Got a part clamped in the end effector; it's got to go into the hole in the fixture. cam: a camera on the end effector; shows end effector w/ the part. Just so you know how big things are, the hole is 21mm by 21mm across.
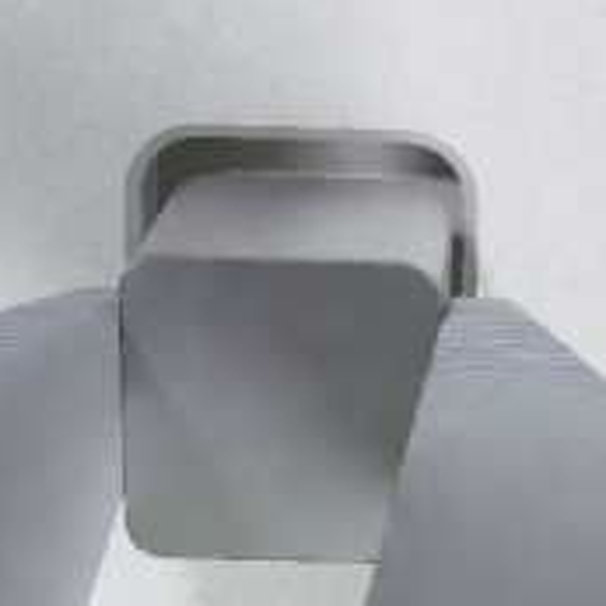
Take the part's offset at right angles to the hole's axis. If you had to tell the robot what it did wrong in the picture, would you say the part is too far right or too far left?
I'd say it's too far right.
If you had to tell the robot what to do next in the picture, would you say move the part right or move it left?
I'd say move it left.
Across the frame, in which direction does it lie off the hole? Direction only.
right
